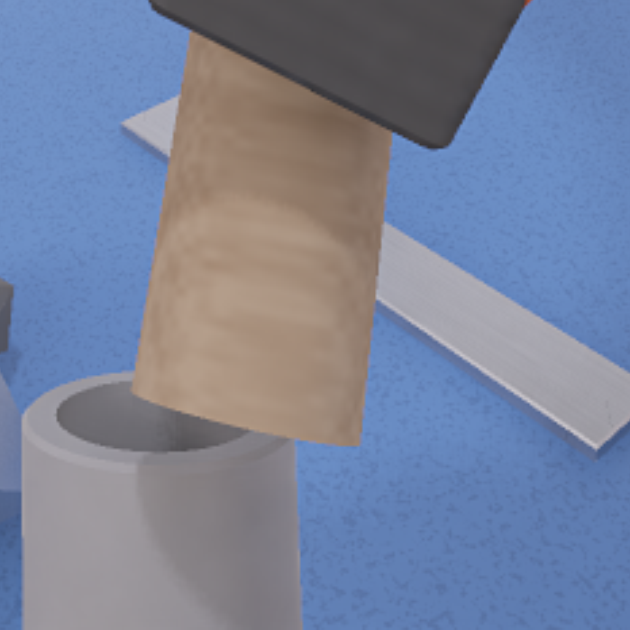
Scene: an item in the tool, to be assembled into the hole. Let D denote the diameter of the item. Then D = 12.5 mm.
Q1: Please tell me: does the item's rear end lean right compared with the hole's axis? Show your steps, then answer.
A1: Tip at x=243, y=416
10 mm back along its center line: x=268, y=227
If it were straight, that would be at x=237, y=227
The difference has a component of 33.8 px right
At about 17.78 px/mm, that's 33.8 / 17.78 = 1.9 mm
Its rear end leans asin(1.9 / 10) = 11° that way, so its tip points left
Answer: yes

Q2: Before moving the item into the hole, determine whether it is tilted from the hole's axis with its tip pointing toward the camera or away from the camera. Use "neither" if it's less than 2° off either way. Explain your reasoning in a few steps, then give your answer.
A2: If it were straight, the item would be seen about 71° from end-on
It's seen about 85° from end-on
Its rear end leans 85 - 71 = 14° away from the camera, so its tip points toward the camera
Answer: toward

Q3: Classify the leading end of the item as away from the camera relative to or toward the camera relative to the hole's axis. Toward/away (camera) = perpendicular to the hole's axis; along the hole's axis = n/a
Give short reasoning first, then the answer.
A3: Tip at x=243, y=416, hole at x=156, y=412
Gap along the axis ≈ 4.8 mm
Pushed straight in, it lands at x=246, y=510
Its miss has a component of 94.9 px toward the camera
Scale that way ≈ 6.54 px/mm
Offset = 94.9 / 6.54 = 14.5 mm
Answer: toward
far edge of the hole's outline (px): x=158, y=379
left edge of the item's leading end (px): x=131, y=390
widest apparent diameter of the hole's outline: 202 px
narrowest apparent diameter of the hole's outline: 72 px
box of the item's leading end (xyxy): [131, 388, 359, 446]
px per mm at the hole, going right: 15.0
